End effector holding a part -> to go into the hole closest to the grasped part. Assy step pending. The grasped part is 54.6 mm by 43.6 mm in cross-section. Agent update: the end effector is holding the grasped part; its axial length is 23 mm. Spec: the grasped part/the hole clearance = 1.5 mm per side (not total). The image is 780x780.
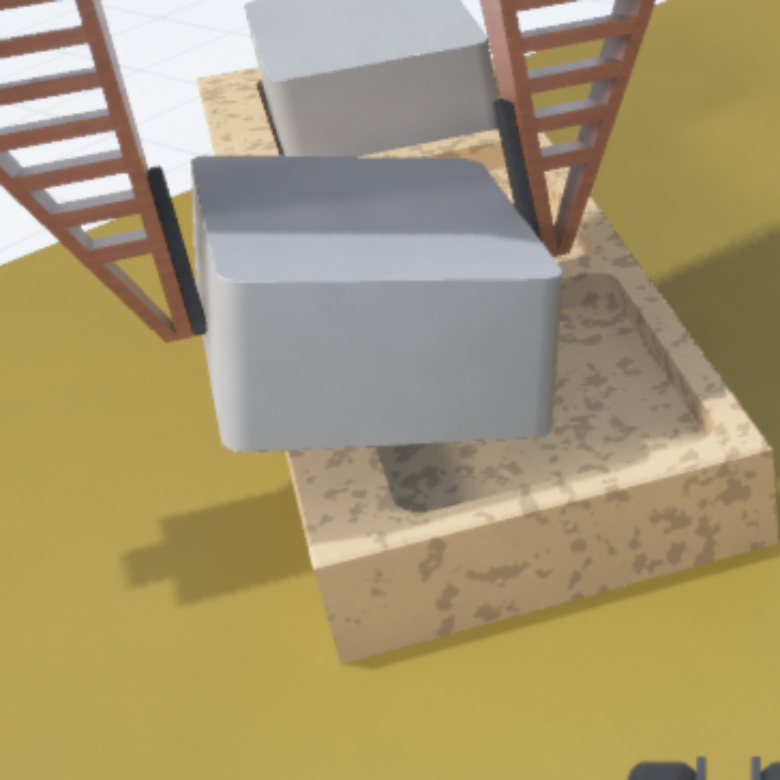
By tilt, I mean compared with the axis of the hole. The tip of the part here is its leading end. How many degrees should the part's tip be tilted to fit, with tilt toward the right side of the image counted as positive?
12°
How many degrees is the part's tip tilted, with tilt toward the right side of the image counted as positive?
-12°
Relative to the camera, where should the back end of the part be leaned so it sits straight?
Toward the camera
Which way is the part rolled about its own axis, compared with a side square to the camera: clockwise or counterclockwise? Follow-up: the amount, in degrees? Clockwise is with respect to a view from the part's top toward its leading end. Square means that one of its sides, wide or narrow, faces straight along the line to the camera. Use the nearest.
9° counterclockwise
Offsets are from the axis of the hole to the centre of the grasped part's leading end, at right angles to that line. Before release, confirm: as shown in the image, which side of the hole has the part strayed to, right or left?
Left
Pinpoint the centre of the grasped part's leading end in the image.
(365, 364)
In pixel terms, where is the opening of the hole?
(517, 379)
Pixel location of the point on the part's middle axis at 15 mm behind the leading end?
(365, 266)
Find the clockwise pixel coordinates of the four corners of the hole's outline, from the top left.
(336, 329), (610, 268), (724, 435), (399, 519)
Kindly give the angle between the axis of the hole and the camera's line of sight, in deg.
60
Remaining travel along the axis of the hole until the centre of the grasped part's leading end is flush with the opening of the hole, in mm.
8 mm
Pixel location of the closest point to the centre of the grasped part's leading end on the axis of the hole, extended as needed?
(509, 332)
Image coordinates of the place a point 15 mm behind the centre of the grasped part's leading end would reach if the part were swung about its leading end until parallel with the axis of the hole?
(343, 272)
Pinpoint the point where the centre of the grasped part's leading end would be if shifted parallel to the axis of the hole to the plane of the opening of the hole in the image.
(376, 411)
